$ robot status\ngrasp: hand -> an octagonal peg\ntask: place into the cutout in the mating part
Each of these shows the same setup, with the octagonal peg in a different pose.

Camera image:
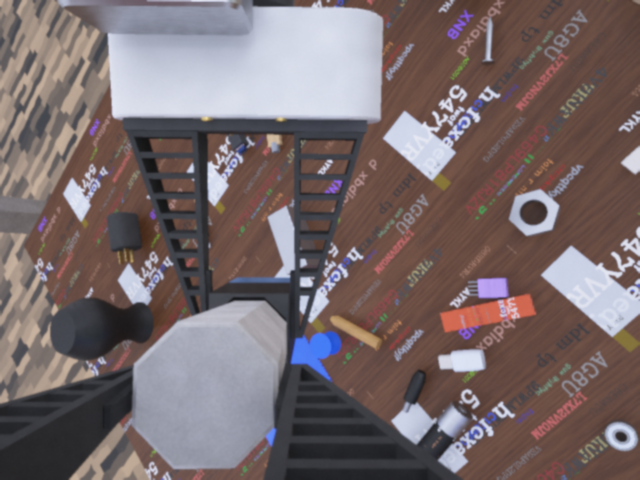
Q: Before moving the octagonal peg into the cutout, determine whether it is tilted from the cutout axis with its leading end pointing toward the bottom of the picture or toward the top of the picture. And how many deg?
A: down, 5 degrees

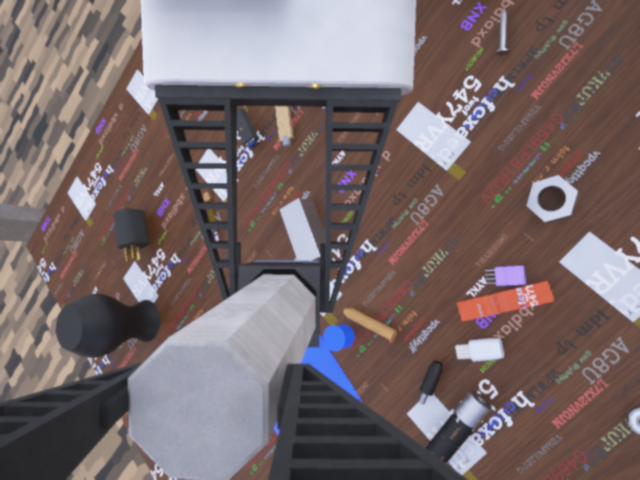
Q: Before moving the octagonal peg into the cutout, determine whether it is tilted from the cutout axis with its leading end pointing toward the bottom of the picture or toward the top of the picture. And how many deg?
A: up, 5 degrees

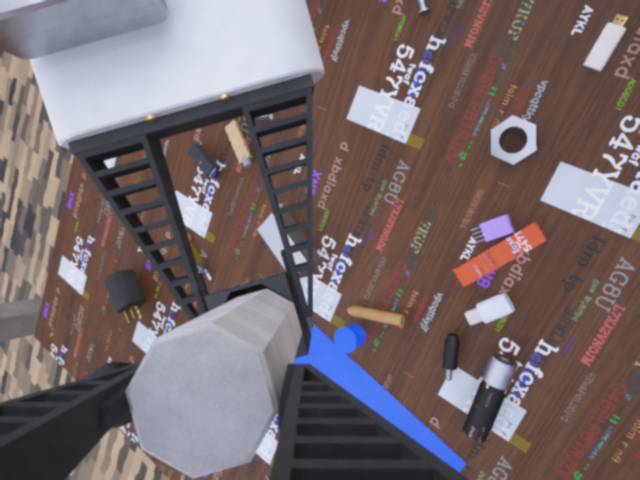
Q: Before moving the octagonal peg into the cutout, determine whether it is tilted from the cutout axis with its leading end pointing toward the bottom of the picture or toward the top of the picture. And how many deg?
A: up, 1 degree
